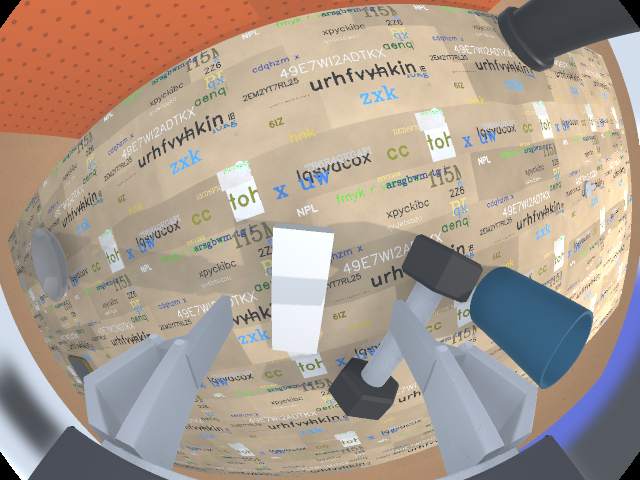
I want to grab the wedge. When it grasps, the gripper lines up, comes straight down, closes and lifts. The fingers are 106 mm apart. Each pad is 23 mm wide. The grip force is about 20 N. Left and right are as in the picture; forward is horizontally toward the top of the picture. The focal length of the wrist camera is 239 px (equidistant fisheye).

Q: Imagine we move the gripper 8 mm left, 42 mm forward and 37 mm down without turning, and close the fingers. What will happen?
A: It's held firmly, and lifts cleanly.

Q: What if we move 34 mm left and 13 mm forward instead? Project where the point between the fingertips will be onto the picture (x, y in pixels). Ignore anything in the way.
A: (257, 296)

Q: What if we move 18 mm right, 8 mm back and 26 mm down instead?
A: (336, 306)

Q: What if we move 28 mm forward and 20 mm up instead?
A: (310, 289)

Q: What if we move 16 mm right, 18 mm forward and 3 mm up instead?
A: (337, 293)
